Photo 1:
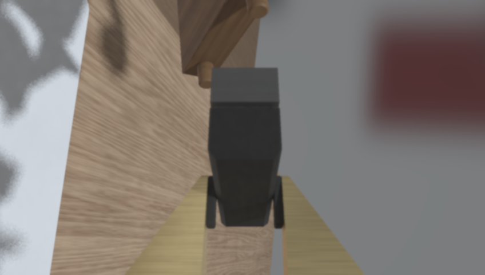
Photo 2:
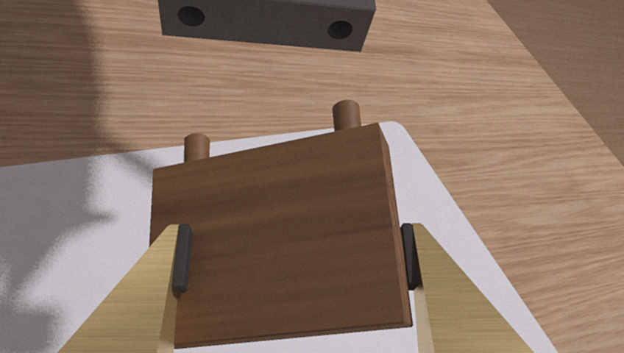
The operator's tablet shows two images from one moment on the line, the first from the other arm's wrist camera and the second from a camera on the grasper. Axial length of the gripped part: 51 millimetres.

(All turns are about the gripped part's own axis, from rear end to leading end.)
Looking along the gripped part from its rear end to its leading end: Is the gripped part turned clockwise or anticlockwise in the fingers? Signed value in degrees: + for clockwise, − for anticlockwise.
-19.8
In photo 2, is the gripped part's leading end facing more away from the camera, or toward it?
away
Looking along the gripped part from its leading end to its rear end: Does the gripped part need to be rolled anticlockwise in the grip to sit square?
yes
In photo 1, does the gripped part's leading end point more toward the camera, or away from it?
toward
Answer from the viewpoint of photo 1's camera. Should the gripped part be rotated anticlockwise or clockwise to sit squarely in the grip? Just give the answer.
anticlockwise
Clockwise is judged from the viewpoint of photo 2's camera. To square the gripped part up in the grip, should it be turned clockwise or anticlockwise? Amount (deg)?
19.8° clockwise
